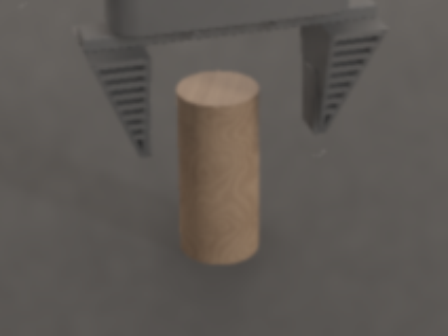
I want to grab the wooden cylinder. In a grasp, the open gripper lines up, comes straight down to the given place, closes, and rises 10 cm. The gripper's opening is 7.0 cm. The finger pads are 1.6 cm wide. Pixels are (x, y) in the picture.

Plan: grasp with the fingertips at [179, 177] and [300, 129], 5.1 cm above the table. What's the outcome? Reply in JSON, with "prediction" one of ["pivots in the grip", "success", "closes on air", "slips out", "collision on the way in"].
{"prediction": "success"}
